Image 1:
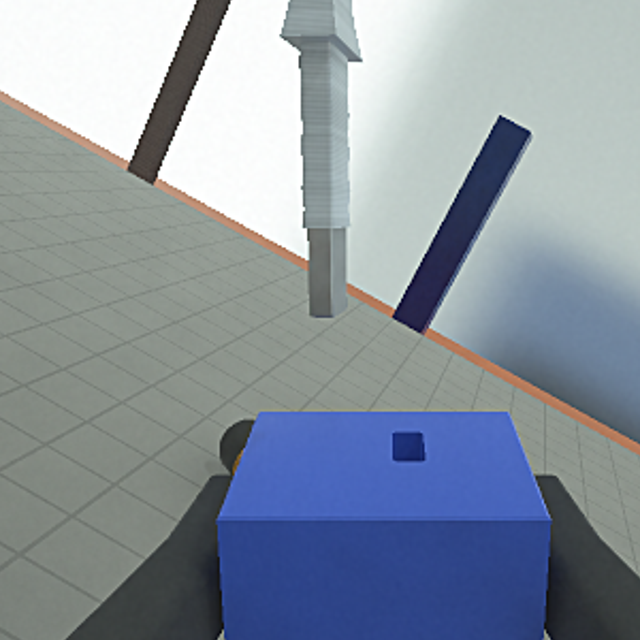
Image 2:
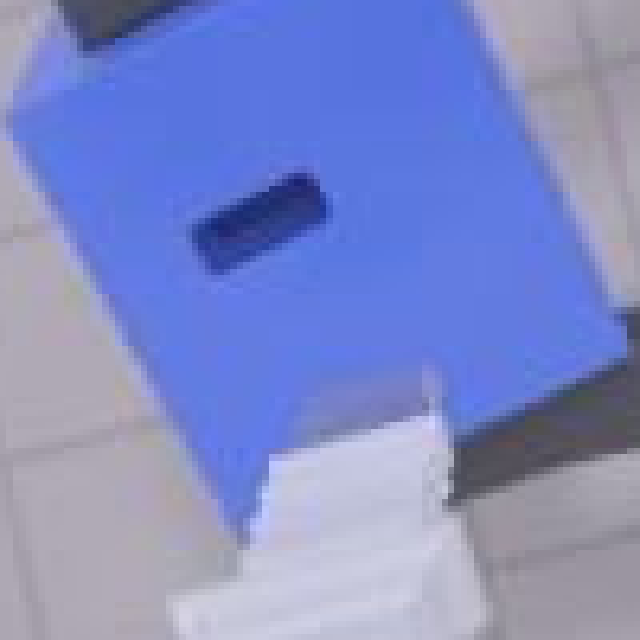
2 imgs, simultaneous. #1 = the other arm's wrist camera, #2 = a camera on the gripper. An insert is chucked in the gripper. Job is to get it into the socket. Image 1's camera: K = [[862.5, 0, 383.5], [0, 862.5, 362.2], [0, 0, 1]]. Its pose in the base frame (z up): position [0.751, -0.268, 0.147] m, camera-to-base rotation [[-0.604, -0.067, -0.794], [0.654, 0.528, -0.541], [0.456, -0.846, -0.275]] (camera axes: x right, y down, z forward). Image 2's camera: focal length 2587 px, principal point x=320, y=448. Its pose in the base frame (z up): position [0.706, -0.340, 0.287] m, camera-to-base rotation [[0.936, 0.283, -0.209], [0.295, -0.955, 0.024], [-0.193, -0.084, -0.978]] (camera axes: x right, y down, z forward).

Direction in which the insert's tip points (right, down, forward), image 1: [0.01, 0.99, 0.17]
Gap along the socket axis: 18.9 mm
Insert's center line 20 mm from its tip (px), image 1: x=326, y=142

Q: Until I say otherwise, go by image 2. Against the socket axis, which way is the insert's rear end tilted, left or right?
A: Left
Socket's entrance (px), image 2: x=260, y=223
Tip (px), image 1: x=329, y=313
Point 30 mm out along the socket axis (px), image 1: x=410, y=215
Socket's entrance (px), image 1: x=408, y=446
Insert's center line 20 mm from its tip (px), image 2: x=346, y=529
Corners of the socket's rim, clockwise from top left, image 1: x=391, y=431, x=422, y=431, x=426, y=462, x=392, y=462

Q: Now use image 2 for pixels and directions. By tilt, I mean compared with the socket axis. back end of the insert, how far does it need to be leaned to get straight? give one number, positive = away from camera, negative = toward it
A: -4°

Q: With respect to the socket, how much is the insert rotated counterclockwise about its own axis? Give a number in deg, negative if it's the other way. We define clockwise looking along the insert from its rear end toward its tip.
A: -8

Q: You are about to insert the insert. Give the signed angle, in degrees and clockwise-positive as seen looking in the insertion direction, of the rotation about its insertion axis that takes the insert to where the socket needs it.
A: -8°

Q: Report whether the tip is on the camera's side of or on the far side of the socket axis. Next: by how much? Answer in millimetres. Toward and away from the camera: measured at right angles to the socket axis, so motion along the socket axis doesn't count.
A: 7.3 mm to the far side

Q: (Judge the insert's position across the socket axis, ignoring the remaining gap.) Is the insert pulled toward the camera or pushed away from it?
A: pushed
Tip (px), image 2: x=376, y=399
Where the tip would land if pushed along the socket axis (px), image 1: x=331, y=457
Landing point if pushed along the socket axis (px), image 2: x=367, y=316

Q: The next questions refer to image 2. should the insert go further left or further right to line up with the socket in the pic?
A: further left

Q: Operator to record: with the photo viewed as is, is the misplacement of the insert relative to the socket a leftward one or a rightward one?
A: Rightward
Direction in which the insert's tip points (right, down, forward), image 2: [0.11, -0.40, 0.91]
